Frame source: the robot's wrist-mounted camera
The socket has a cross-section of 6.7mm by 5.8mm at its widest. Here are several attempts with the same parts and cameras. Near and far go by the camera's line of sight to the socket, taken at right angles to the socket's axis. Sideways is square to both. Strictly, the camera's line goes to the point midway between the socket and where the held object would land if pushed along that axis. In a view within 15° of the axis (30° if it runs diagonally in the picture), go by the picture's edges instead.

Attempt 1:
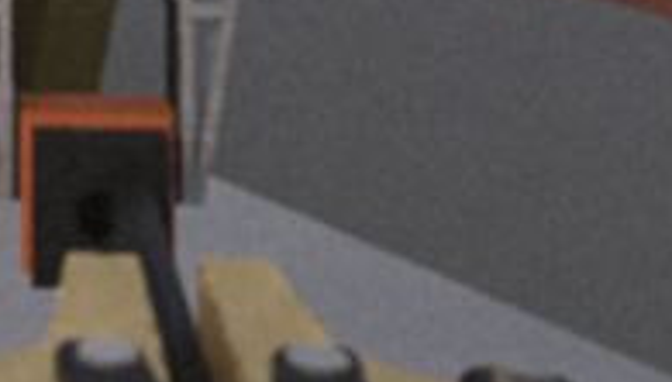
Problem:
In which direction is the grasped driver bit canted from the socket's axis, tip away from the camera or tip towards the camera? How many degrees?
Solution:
0.0 degrees
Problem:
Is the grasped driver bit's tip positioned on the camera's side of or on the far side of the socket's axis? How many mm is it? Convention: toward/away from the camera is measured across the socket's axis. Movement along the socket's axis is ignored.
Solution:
2 mm to the camera's side
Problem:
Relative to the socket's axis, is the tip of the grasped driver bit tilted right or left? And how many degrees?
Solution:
0.0 degrees
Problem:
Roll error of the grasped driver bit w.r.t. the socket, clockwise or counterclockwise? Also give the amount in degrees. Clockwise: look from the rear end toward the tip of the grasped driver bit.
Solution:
0.0 degrees
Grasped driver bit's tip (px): (131, 204)
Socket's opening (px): (101, 217)
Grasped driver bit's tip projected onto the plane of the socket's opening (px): (130, 198)
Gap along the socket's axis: 3 mm

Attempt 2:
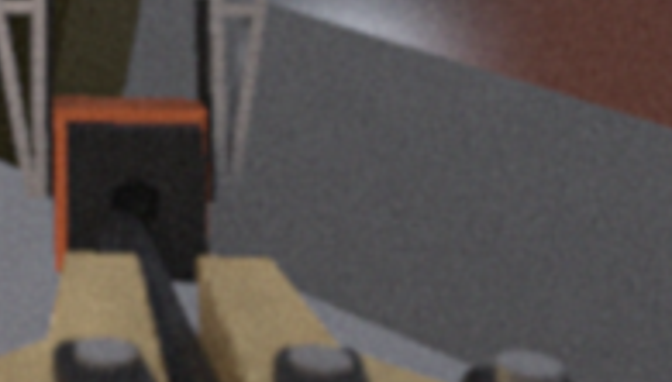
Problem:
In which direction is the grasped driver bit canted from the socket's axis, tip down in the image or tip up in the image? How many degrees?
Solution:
0.2 degrees up
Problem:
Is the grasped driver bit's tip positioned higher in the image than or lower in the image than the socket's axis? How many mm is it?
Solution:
2 mm lower
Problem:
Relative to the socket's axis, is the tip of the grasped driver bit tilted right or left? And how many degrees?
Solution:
1.7 degrees left
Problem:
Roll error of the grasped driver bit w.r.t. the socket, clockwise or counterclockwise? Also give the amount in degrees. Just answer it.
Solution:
0.0 degrees
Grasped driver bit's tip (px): (119, 231)
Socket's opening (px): (137, 206)
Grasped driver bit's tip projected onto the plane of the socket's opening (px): (117, 222)
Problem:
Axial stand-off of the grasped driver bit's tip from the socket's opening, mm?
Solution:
Hard to tell from nearly end-on: about 0 to 12 mm. A look from the side would settle it.

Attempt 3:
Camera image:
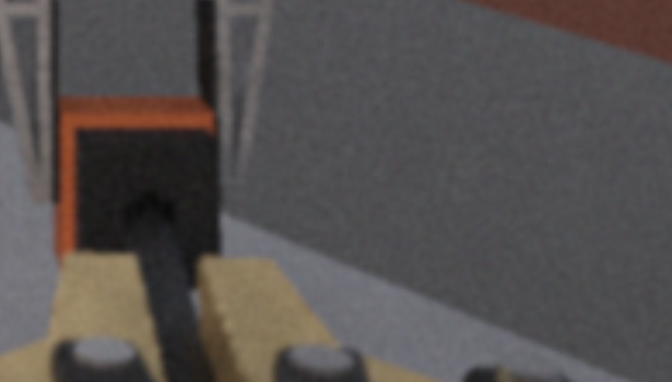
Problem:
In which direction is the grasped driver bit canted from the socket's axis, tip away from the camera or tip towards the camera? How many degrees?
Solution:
7.6 degrees away
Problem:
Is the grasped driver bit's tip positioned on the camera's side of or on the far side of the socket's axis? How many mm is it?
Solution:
1 mm to the far side
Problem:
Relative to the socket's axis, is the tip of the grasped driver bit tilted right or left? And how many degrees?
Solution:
4.2 degrees right
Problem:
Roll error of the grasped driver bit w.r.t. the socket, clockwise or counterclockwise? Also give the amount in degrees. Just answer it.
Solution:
11.2 degrees clockwise
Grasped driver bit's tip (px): (149, 234)
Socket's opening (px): (151, 217)
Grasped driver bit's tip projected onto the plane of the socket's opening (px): (145, 227)
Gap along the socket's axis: 3 mm

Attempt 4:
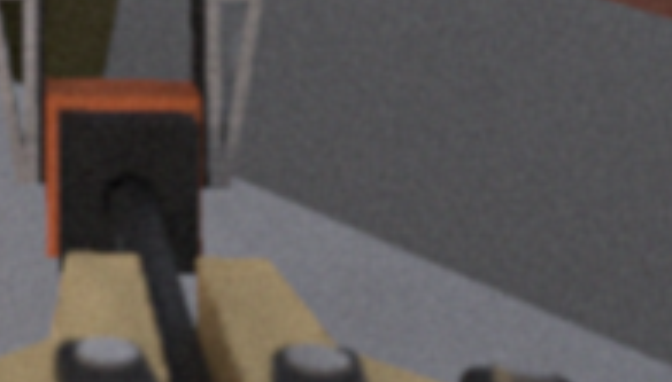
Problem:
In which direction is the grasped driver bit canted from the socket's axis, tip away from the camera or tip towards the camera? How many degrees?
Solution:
0.0 degrees
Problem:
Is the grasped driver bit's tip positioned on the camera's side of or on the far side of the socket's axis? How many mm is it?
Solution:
0 mm
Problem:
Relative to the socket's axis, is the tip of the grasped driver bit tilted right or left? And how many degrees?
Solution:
0.1 degrees left
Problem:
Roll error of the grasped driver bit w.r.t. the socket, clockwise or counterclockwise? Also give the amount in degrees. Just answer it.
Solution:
0.0 degrees
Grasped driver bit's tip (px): (130, 204)
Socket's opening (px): (129, 199)
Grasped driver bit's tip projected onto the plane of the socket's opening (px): (129, 199)
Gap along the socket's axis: 2 mm
